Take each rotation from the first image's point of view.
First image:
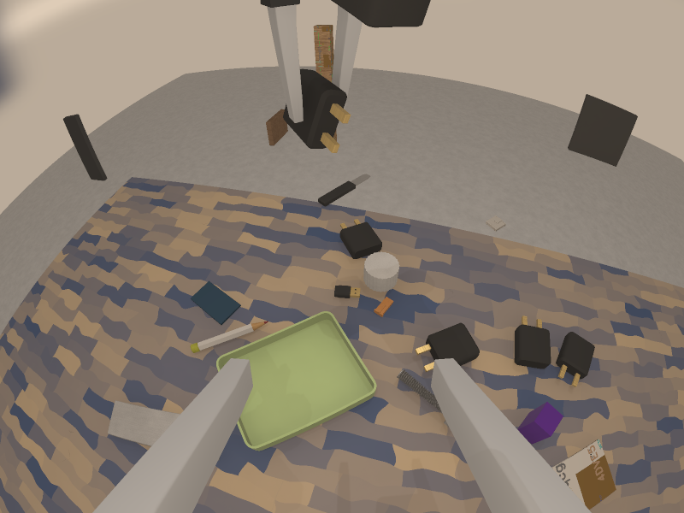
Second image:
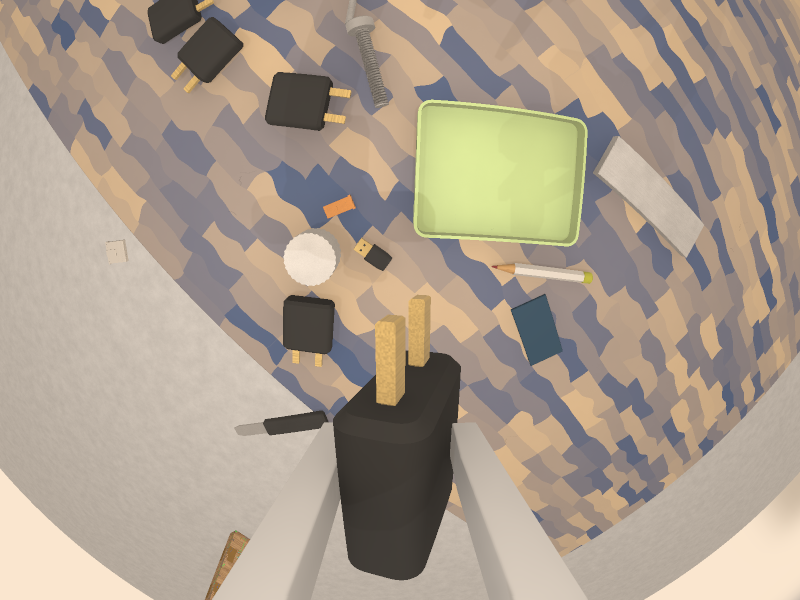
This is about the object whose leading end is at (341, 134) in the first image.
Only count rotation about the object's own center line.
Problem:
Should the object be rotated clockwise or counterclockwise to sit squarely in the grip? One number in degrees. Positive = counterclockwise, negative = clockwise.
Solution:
+18
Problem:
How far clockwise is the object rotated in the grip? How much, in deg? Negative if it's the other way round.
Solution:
+18
